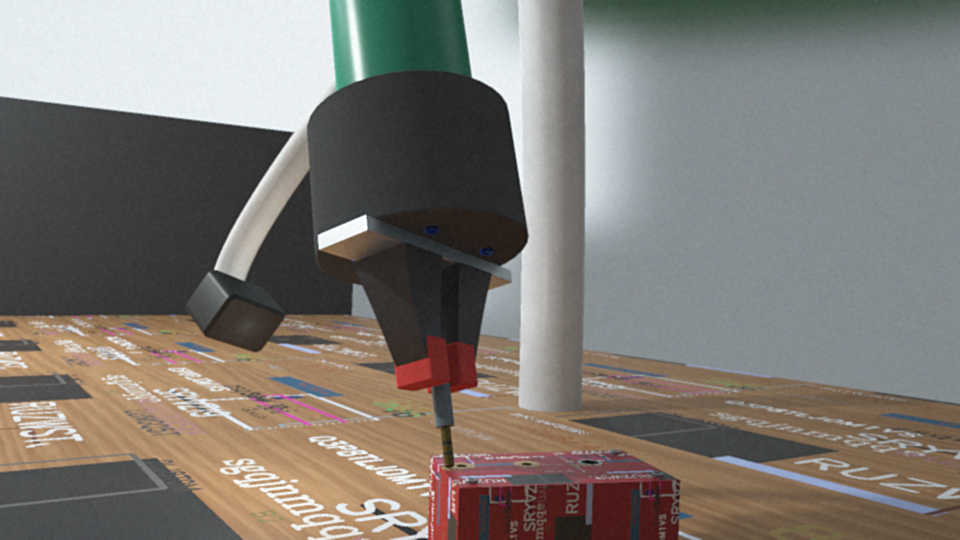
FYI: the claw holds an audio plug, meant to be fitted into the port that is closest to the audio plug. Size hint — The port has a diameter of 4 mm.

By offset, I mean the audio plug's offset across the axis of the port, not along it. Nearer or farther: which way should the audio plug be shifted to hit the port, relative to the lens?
Farther

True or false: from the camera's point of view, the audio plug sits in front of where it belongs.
True

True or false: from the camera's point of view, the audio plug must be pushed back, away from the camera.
True

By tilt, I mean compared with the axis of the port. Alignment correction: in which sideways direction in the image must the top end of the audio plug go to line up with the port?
Right

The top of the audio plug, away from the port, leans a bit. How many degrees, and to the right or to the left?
8° to the left

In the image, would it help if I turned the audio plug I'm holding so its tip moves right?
No

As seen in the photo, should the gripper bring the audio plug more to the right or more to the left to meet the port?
It should bring it more to the right.

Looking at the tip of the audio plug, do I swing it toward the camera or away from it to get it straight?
Away

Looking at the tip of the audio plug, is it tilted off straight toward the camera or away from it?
Toward
